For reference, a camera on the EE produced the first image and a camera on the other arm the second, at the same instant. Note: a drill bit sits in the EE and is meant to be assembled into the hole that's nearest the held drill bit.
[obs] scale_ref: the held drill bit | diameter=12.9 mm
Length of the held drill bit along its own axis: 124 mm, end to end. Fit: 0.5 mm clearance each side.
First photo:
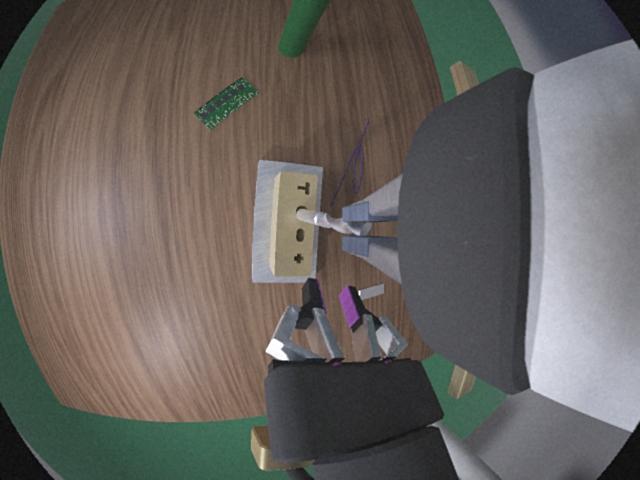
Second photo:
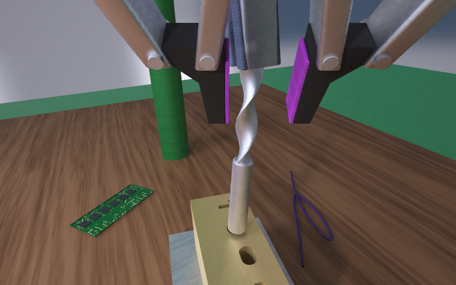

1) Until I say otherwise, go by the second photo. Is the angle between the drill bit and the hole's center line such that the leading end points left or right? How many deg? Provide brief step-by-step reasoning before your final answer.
Leading end at (236, 228)
50 mm back along its center line: (242, 167)
If it were straight, that would be at (234, 165)
The difference has a component of 8.5 px right
At about 1.61 px/mm, that's 8.5 / 1.61 = 5.3 mm
Its tail end leans asin(5.3 / 50) = 6° that way, so its leading end points left
Final answer: 6° left
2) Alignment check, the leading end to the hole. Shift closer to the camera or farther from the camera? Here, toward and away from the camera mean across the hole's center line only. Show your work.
The second photo: leading end at (236, 228), hole at (236, 227)
The first photo: leading end at (301, 214), hole at (301, 211)
Let g be the gap along the axis, d the offset away from the second photo's camera, and s the offset to the right in the second photo
s ≈ 0.1 mm
In the second photo it looks -0.9 mm out along the axis: 0.76 g + 0.64 d = -0.9
In the first photo it looks 3.2 mm across the axis (down is positive): -0.94 d + 0.33 s = 3.2
Solving: g = 1.7 mm, d = -3.4 mm
Final answer: Farther
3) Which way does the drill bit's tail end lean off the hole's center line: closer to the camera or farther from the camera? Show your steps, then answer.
If it were straight, the drill bit would be seen about 50° from end-on
It's seen about 47° from end-on
Its tail end leans 50 - 47 = 3° closer to the camera, so its leading end points farther from the camera
Final answer: Closer
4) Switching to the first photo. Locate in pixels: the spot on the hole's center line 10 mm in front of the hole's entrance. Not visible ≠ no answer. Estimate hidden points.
(304, 211)
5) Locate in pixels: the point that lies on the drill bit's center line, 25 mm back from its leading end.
(309, 216)
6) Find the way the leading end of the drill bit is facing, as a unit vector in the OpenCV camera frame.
[-0.43, -0.16, 0.89]
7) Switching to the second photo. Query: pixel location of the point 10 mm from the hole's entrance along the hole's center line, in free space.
(236, 216)
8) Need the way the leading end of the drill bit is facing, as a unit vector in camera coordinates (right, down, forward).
[-0.06, 0.89, 0.44]
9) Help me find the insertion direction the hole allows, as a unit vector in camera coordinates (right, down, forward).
[0.05, 0.91, 0.41]
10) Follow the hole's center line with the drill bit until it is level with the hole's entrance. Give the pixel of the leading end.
(236, 230)
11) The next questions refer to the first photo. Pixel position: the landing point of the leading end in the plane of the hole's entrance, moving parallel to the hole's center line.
(301, 214)
